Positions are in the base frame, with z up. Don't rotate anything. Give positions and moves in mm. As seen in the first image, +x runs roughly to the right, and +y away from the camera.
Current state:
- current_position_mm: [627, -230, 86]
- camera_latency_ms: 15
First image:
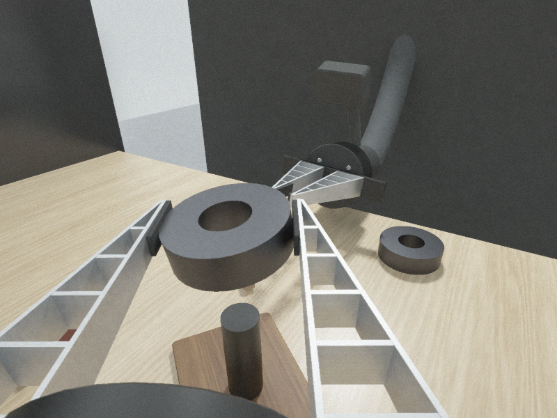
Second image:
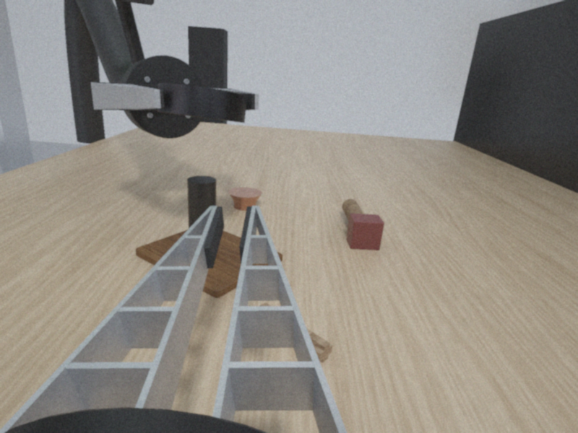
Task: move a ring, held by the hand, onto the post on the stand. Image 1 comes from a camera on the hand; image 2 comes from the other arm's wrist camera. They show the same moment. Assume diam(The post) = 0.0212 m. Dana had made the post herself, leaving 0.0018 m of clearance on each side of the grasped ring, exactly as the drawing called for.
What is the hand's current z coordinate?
86
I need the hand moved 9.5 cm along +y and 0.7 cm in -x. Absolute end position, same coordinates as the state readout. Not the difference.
[620, -135, 86]
